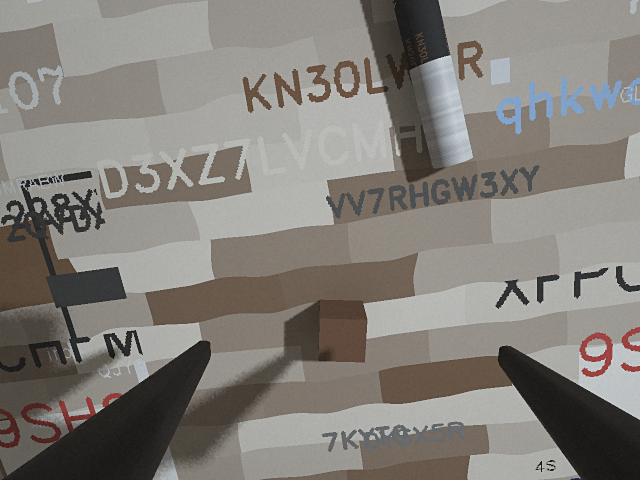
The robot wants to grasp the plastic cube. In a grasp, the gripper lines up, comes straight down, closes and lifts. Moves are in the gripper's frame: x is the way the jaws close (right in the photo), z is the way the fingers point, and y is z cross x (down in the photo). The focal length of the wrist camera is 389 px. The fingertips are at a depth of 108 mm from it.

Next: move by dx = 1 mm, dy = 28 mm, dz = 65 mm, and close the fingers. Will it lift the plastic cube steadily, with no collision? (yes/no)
yes
